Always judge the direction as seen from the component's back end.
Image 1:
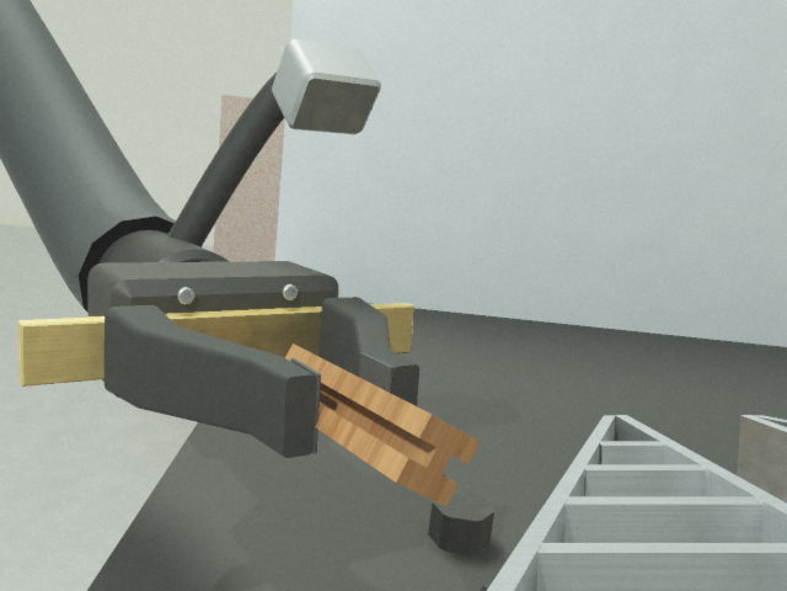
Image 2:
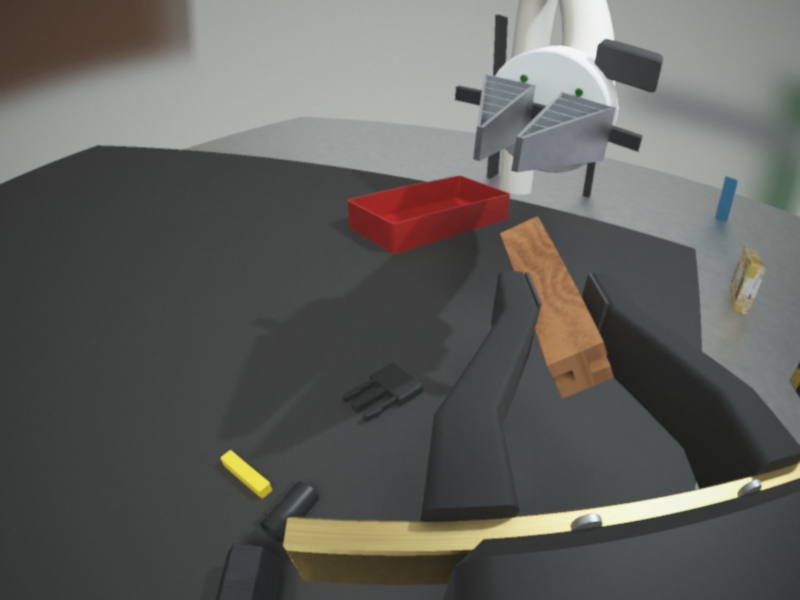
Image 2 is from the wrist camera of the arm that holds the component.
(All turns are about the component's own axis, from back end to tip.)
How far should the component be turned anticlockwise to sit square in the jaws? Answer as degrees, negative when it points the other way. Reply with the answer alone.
-30.0

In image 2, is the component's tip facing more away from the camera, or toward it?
Away
